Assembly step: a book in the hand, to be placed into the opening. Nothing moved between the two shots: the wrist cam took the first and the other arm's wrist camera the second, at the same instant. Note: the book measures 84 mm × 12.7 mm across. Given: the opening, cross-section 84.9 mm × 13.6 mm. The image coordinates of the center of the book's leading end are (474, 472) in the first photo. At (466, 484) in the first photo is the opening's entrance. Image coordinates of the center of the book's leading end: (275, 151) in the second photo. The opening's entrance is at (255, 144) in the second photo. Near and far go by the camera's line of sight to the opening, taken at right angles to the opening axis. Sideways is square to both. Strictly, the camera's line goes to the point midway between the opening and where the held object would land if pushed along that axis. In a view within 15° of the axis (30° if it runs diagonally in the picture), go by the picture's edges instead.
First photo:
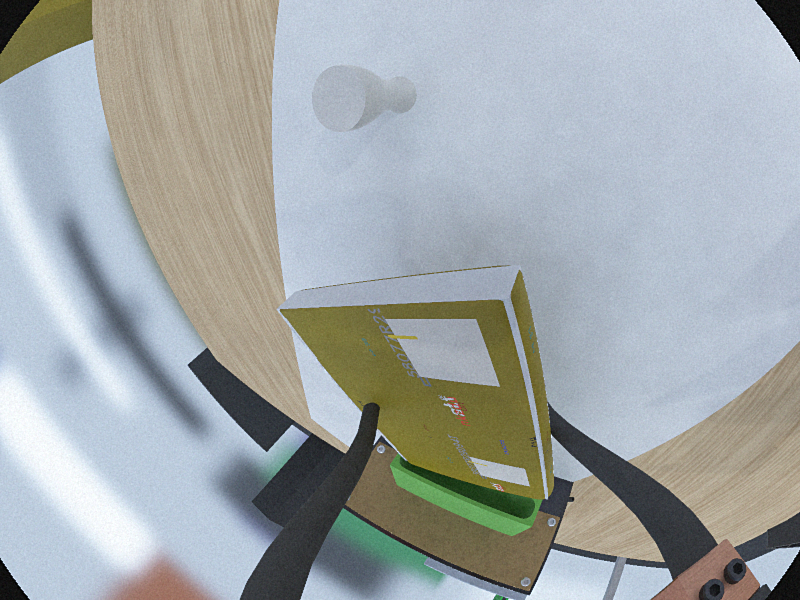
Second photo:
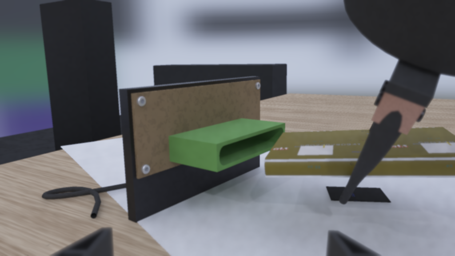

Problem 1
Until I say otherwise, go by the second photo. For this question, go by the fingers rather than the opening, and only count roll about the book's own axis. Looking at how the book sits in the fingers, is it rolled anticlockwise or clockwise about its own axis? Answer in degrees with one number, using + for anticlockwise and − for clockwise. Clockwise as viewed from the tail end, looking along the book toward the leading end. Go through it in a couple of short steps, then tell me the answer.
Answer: Across its leading end, its midline runs from (275, 143) to (276, 160)
Square in the fingers, that would run from (274, 145) to (277, 157)
So it's rolled about 33° clockwise
Answer: -33
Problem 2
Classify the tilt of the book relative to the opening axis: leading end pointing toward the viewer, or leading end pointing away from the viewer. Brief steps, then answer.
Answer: If it were straight, the book would be seen about 61° from end-on
It's seen about 80° from end-on
Its tail end leans 80 - 61 = 19° away from the viewer, so its leading end points toward the viewer
Answer: toward
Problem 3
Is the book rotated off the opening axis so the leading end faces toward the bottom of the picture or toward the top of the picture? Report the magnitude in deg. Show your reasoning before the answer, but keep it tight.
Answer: Leading end at (275, 151)
50 mm back along its center line: (349, 150)
If it were straight, that would be at (345, 163)
The difference has a component of 13.6 px toward the top of the picture
At about 1.54 px/mm, that's 13.6 / 1.54 = 8.8 mm
Its tail end leans asin(8.8 / 50) = 10° that way, so its leading end points toward the bottom of the picture
Answer: 10° down
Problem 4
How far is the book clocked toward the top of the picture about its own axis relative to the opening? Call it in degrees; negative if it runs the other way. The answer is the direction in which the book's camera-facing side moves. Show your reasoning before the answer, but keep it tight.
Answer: Across its leading end, its midline runs from (275, 143) to (276, 160)
Matched to the opening, that would run from (275, 142) to (276, 160)
So it's rolled about 1° toward the bottom of the picture
Answer: -1
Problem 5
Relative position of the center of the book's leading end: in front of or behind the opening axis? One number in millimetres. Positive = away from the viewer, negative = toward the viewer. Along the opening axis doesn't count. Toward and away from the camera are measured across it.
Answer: -0.4
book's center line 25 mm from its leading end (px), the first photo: (460, 452)
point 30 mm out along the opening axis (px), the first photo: (472, 468)
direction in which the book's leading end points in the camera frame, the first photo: [0.43, 0.77, 0.47]
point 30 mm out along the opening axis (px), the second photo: (291, 150)
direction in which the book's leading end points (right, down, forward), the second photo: [-0.95, 0.04, 0.30]
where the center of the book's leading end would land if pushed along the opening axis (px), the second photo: (254, 148)
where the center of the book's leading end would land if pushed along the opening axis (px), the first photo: (470, 481)
